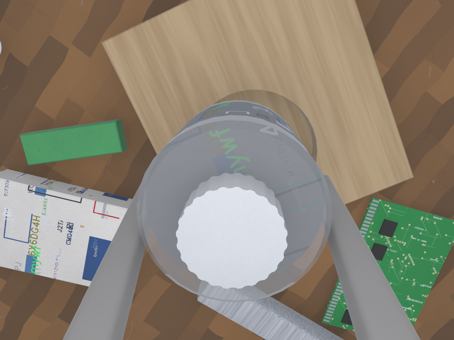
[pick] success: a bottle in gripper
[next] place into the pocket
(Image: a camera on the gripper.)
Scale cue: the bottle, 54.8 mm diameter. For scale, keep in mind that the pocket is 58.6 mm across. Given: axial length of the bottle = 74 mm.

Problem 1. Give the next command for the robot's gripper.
Shift the bottle 7.5 mm right and 1.7 mm up in the image. Then guide it straight in.
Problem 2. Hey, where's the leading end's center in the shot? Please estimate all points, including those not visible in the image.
(237, 163)
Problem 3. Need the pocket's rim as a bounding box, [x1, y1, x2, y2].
[190, 89, 317, 213]
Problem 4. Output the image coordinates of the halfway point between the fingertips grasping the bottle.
(235, 182)
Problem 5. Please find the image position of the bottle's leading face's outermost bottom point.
(237, 217)
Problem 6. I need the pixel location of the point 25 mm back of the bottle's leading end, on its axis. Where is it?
(236, 180)
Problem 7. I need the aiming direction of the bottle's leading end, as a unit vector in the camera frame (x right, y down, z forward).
[0.04, -0.27, 0.96]
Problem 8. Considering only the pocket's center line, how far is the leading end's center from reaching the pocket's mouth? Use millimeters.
Hard to tell from nearly end-on: roughly 6 to 25 mm. A look from the side would settle it.
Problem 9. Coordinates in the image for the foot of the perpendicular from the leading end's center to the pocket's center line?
(254, 159)
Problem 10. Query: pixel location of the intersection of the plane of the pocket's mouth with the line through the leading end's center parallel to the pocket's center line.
(237, 157)
